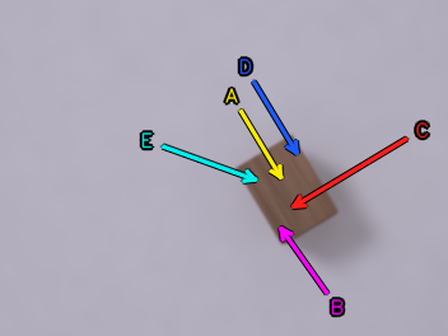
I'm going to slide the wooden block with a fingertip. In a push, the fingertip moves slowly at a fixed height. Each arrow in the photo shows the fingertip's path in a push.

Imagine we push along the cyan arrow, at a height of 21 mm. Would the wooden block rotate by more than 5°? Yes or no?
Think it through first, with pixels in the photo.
The push goes from (163, 146) to (255, 179).
In the photo, it goes mostly right.
The center of mass is at (289, 192).
The push's line passes through the center of mass.
Pushing right, through the center of mass, slides it with almost no turn.
Answer: No
